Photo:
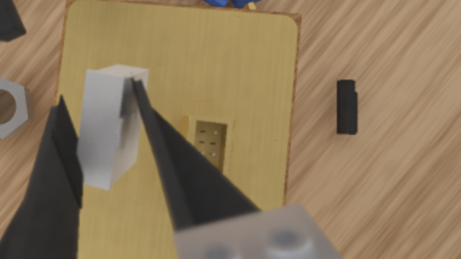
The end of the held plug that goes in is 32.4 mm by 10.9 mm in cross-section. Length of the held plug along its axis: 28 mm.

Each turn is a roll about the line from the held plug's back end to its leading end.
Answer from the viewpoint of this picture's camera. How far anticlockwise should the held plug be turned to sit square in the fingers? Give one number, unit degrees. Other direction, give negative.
26
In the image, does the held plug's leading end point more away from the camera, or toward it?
away
